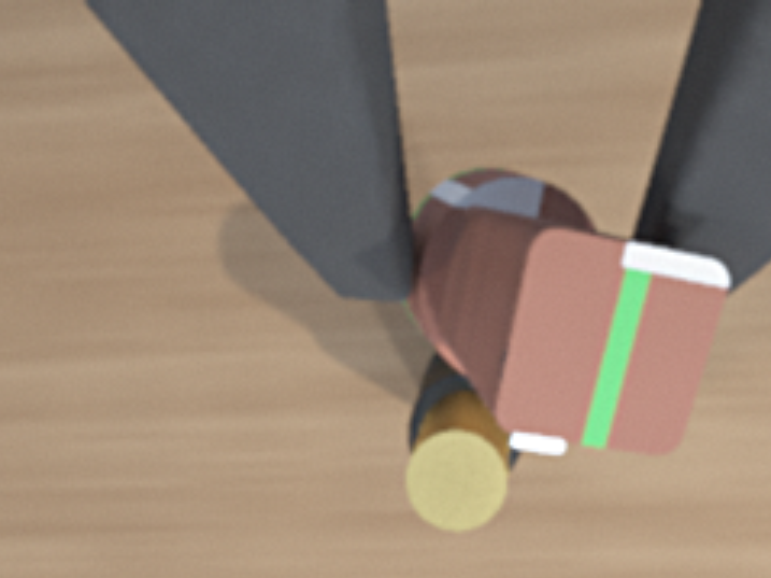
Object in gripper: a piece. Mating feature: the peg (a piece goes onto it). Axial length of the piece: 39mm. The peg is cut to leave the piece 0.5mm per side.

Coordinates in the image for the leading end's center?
[485, 267]
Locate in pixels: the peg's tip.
[456, 482]
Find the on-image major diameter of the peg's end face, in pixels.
101 px
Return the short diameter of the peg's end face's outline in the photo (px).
98 px
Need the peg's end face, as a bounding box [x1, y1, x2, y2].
[406, 431, 506, 530]
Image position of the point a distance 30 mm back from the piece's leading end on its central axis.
[572, 324]
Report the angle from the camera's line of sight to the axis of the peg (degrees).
17.6°
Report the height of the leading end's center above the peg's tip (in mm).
2.5 mm
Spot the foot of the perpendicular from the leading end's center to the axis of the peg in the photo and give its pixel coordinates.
[455, 488]
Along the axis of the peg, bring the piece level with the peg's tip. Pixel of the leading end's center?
[486, 264]
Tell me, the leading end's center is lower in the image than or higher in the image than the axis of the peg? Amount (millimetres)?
higher, 23.3 mm
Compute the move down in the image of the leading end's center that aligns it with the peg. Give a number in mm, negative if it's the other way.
23.3
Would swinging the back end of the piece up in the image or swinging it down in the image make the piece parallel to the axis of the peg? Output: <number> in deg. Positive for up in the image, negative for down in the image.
0.8
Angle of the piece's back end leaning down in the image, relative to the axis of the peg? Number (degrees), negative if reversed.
0.8
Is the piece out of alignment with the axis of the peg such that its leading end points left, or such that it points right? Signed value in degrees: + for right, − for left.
-15.6
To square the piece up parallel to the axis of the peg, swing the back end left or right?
left
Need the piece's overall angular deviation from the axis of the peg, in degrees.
15.7°
